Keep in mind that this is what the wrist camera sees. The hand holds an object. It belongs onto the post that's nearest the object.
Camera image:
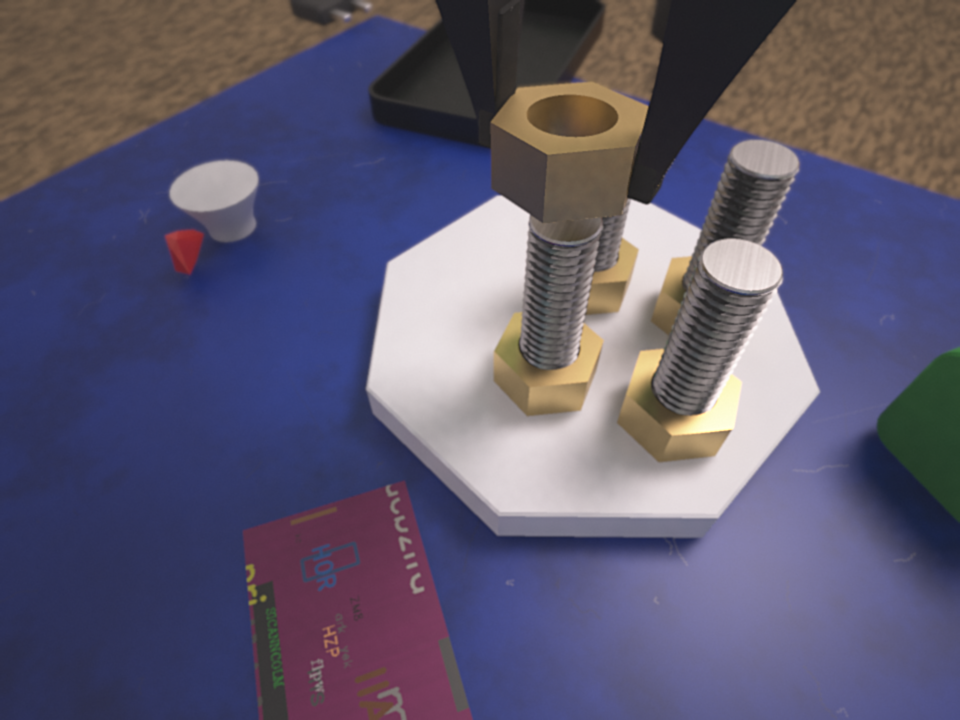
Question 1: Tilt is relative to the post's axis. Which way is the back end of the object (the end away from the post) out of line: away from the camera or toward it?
Away from the camera
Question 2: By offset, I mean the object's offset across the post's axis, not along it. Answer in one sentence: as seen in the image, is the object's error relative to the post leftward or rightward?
Its error is leftward.
